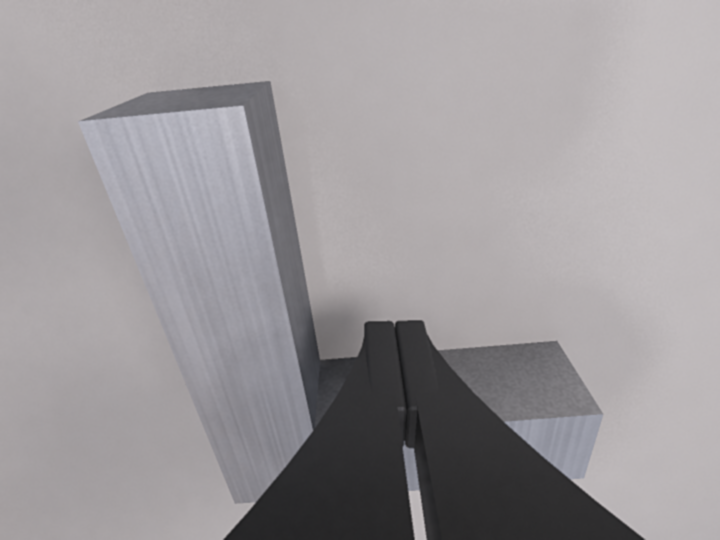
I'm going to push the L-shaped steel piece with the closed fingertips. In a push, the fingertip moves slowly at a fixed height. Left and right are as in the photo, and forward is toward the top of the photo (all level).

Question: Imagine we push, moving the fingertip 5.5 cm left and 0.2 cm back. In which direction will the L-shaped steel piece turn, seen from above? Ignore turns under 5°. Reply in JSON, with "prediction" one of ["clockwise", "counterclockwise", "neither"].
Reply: {"prediction": "counterclockwise"}
